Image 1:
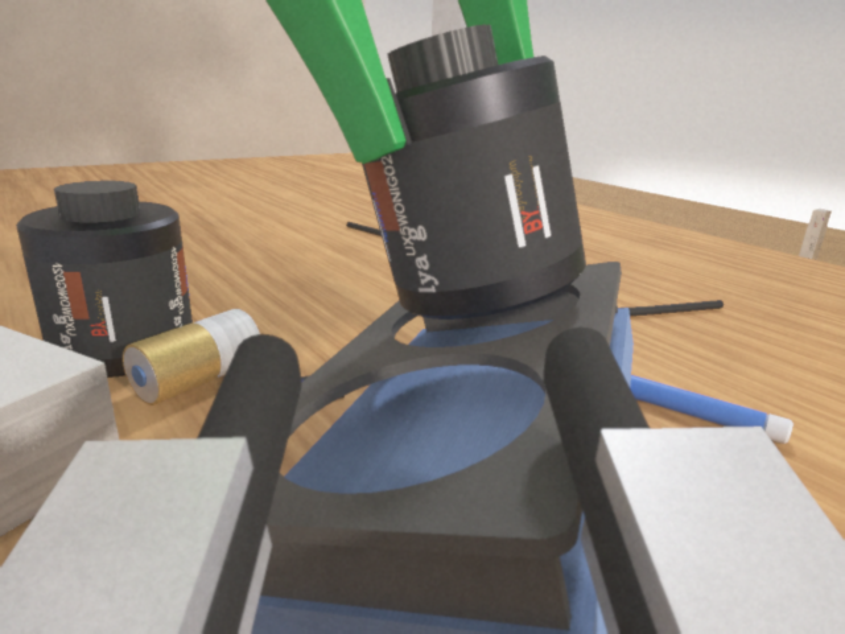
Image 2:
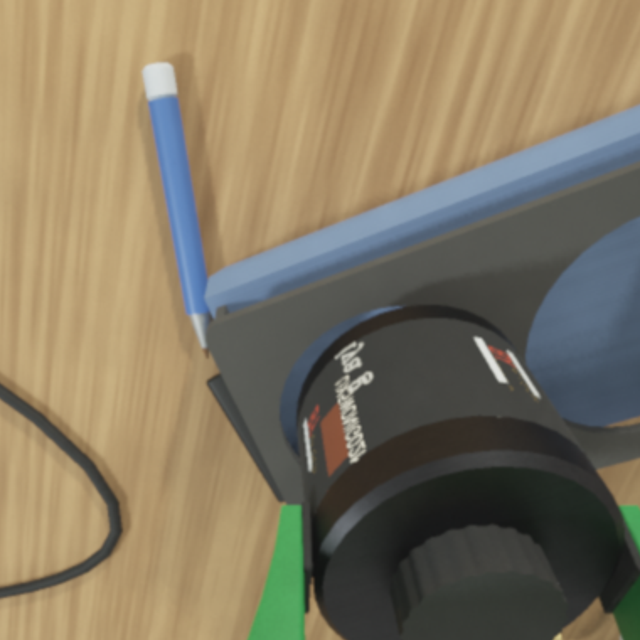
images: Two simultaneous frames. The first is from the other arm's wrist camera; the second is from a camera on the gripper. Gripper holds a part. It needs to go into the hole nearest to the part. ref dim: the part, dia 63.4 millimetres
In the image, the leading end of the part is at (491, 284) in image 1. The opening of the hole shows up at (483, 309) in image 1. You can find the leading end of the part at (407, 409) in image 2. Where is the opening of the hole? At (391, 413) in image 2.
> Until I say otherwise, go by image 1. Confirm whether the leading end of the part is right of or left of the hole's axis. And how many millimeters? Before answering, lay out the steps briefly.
Leading end at (491, 284), hole at (483, 309)
Gap along the axis ≈ 10.2 mm
Pushed straight in, it lands at (497, 312)
Its miss has a component of 13.1 px right
Scale that way ≈ 2.87 px/mm
Offset = 13.1 / 2.87 = 4.6 mm
So: Right, 4.6 mm
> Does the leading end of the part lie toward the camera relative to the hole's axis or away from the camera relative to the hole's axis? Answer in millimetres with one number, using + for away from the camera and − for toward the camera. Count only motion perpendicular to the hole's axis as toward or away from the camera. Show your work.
Image 1: leading end at (491, 284), hole at (483, 309)
Image 2: leading end at (407, 409), hole at (391, 413)
Let g be the gap along the axis, d the offset away from image 1's camera, and s the offset to the right in image 1
s ≈ 4.6 mm
In image 1 it looks 7.7 mm out along the axis: 0.96 g + 0.29 d = 7.7
In image 2 it looks 4.6 mm across the axis (right is positive): -0.93 d - 0.37 s = 4.6
Solving: g = 10.1 mm, d = -6.8 mm
So: -6.8
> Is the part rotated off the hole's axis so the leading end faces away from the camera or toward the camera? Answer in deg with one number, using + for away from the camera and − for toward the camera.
2
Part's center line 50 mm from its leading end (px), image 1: (458, 134)
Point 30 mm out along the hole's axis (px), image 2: (405, 475)
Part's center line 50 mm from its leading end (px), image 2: (449, 530)
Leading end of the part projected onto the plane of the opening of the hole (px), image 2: (402, 390)
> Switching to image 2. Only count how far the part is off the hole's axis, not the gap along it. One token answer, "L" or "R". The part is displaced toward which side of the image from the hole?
R
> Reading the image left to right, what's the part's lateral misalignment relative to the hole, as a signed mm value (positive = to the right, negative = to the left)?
+4.8 mm
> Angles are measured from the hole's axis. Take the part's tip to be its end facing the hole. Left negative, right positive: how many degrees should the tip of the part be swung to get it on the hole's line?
2°
